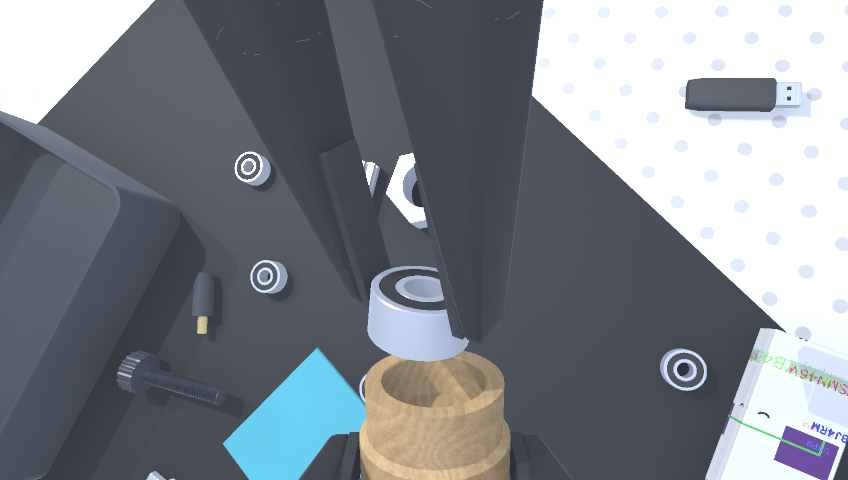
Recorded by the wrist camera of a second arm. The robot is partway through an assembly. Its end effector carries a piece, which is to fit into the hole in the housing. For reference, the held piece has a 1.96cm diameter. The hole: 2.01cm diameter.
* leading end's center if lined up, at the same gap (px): (433, 332)
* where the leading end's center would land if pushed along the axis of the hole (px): (419, 376)
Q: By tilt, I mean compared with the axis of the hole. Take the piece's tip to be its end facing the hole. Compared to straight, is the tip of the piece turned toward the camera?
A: No
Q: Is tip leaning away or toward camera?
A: away
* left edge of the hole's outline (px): (382, 378)
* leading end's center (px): (418, 331)
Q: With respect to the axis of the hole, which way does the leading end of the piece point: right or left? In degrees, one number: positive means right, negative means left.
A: -7
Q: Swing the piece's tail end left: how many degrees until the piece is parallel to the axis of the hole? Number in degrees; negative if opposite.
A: 7
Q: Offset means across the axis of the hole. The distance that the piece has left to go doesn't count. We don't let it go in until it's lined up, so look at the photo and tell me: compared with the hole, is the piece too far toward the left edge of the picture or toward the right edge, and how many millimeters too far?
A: Toward the left edge, 2.9 mm
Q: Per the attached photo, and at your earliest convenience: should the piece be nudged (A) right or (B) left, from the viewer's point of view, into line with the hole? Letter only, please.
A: A
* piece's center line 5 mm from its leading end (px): (421, 308)
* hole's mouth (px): (434, 378)
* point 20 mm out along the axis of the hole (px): (433, 281)
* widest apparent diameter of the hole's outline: 103 px
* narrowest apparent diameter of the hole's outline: 52 px
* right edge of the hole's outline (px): (485, 377)
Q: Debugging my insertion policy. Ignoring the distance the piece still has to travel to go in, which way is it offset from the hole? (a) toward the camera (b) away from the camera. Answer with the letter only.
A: b
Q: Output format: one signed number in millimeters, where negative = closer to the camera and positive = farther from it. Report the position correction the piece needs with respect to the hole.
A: -0.8
